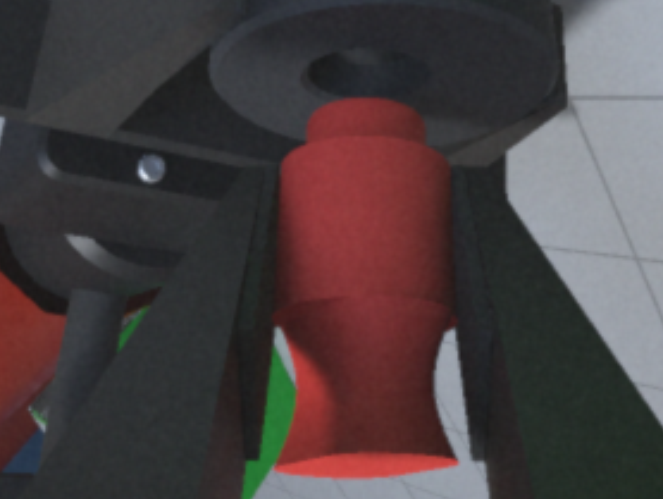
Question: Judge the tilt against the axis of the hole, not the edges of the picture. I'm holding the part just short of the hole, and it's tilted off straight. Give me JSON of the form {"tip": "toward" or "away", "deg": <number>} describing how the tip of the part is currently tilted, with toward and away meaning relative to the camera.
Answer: {"tip": "away", "deg": 2}
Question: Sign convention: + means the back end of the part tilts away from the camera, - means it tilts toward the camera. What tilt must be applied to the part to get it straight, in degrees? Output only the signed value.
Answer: +2
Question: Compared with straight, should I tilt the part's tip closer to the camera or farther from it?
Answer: Closer to the camera.
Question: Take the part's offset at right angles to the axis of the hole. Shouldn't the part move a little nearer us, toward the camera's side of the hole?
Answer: No
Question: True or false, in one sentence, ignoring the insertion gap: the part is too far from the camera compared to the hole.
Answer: False, it is not too far from the camera.
